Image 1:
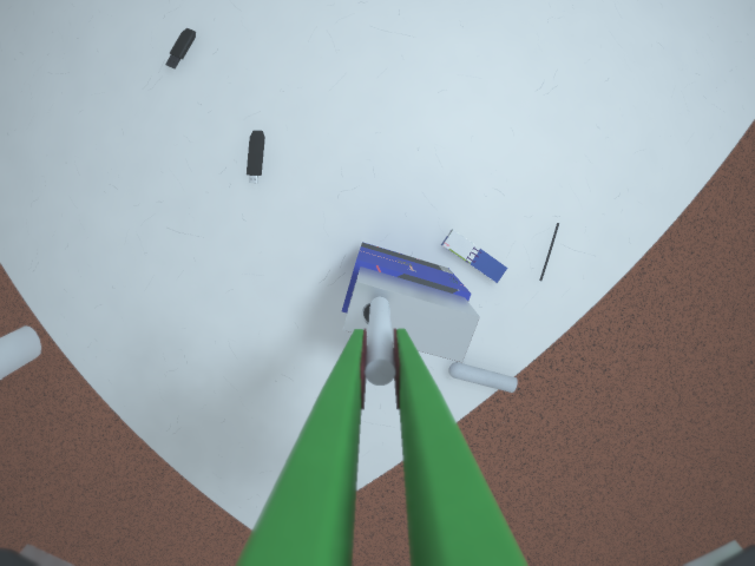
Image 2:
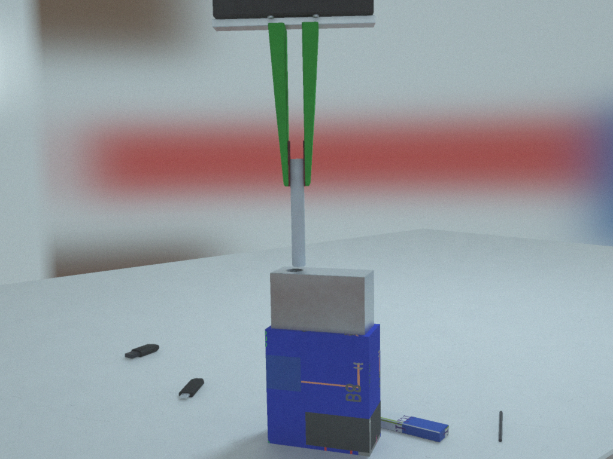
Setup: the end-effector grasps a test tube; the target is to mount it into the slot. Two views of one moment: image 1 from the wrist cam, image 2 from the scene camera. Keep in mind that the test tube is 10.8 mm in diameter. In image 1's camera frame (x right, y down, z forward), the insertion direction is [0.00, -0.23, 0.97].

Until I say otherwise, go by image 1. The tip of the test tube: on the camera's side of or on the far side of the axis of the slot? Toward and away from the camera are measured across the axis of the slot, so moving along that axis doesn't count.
camera's side
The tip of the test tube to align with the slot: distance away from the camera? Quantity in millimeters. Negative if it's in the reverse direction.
6.1
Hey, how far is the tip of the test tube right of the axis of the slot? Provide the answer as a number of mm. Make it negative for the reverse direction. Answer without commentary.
3.2
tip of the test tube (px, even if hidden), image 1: [379, 305]
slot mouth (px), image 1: [374, 314]
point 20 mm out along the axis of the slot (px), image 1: [373, 325]
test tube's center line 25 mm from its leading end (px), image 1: [379, 319]
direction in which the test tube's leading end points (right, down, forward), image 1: [0.00, -0.23, 0.97]
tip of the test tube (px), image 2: [298, 265]
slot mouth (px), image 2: [294, 270]
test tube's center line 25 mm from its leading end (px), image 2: [298, 235]
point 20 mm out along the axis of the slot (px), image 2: [293, 245]
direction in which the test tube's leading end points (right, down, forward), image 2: [0.02, 0.99, 0.11]
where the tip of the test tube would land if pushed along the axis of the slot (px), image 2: [298, 268]
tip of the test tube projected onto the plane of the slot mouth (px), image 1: [379, 304]
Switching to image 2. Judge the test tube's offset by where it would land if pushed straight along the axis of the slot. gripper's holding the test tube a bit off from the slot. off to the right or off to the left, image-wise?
to the right
